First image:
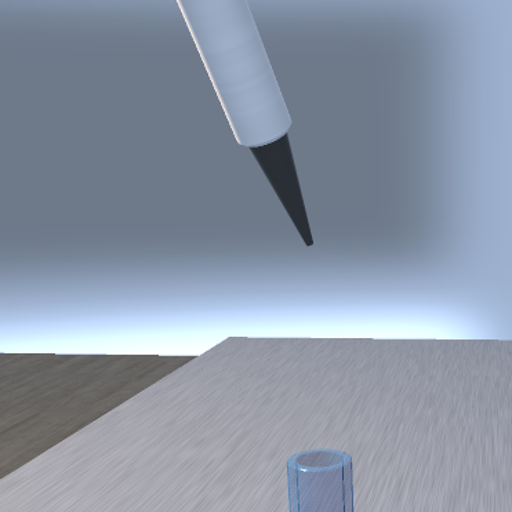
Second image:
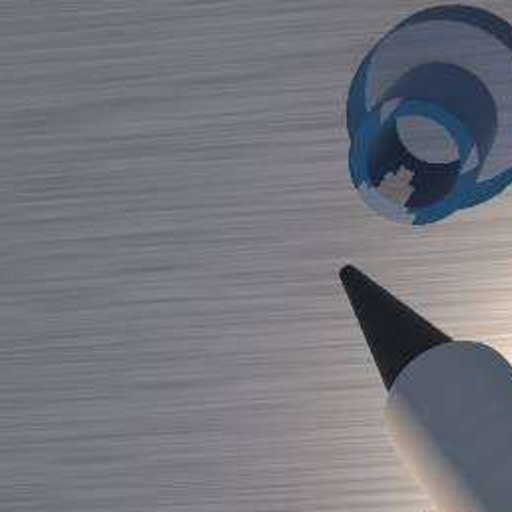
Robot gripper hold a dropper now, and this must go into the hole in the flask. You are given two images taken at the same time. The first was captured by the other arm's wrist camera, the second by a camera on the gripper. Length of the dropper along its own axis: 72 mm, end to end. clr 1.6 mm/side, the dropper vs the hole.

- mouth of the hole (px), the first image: (319,459)
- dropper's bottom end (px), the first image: (309,243)
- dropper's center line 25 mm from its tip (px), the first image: (273,152)
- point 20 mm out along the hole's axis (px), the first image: (316,389)
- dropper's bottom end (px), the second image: (347,273)
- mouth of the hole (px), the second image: (412,162)
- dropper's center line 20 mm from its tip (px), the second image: (412,355)
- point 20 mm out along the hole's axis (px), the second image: (391,194)
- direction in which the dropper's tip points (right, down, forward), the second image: [-0.37, -0.43, 0.83]
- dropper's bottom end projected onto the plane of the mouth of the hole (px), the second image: (418,160)
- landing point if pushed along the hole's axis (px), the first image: (319,460)
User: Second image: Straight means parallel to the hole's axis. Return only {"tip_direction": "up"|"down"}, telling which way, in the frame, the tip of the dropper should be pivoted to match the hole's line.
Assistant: {"tip_direction": "down"}
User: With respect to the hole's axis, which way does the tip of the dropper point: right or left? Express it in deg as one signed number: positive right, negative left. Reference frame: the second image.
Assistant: -28
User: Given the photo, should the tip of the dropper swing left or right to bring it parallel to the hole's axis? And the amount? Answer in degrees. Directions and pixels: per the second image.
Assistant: 28° right
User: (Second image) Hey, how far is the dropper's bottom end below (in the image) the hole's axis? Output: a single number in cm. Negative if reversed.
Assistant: 0.0
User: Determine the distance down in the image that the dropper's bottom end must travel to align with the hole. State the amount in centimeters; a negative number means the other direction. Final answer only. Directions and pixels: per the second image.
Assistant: 0.0
